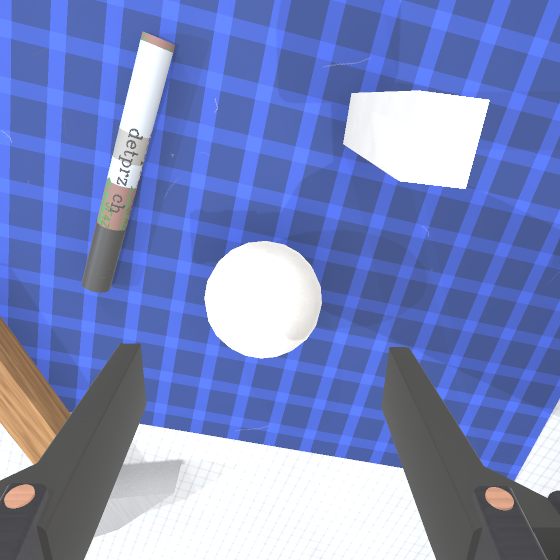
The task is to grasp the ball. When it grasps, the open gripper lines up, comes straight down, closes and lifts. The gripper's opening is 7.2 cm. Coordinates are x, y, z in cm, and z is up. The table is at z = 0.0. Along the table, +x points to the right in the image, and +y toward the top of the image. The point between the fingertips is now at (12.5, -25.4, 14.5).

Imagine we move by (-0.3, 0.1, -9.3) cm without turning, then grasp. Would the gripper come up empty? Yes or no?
Yes
